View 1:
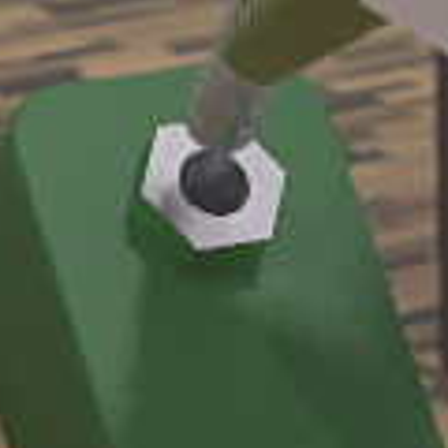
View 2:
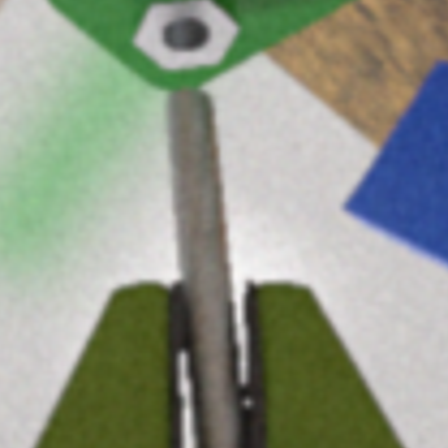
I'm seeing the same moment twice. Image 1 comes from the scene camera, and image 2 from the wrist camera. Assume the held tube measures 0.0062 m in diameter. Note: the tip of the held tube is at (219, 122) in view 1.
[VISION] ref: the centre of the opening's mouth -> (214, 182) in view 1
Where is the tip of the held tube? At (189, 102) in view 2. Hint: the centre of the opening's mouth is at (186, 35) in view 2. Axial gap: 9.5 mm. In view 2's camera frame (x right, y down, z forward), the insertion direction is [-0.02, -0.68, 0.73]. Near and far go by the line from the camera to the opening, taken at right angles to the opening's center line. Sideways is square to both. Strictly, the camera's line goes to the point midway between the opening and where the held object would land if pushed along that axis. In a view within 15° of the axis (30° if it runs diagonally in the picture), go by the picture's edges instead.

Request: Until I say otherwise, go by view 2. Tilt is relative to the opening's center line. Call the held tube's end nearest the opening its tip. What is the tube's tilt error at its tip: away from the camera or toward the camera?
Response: The tip is off by 5° toward the camera.

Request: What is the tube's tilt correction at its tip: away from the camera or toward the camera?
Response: The tip needs 5° away from the camera.

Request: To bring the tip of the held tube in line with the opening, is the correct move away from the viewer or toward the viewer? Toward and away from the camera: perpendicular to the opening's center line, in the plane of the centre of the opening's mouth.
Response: Toward

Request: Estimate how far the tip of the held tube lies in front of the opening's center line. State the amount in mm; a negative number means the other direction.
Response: -3
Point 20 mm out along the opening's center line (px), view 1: (283, 80)
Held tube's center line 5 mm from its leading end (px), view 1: (231, 95)
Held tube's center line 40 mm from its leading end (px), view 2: (217, 401)
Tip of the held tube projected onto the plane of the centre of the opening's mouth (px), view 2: (186, 48)
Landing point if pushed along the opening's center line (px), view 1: (188, 170)
